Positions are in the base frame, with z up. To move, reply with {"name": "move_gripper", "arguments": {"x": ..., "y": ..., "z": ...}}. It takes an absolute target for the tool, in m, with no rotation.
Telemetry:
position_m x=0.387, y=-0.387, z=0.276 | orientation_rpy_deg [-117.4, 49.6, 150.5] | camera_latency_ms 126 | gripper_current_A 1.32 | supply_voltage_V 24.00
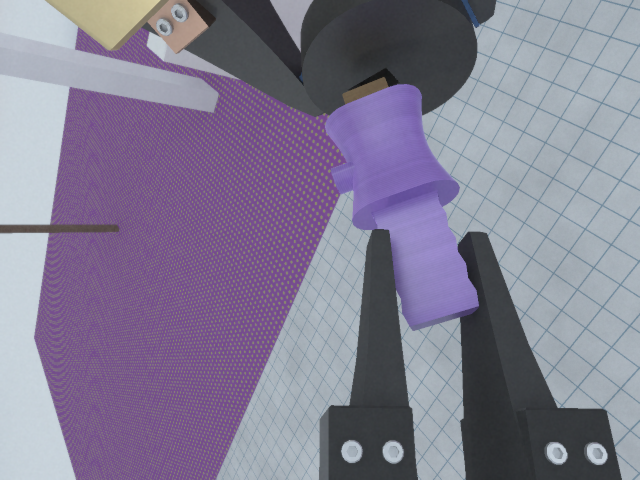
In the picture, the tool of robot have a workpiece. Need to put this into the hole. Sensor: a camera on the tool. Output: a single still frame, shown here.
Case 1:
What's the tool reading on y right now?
-0.387 m
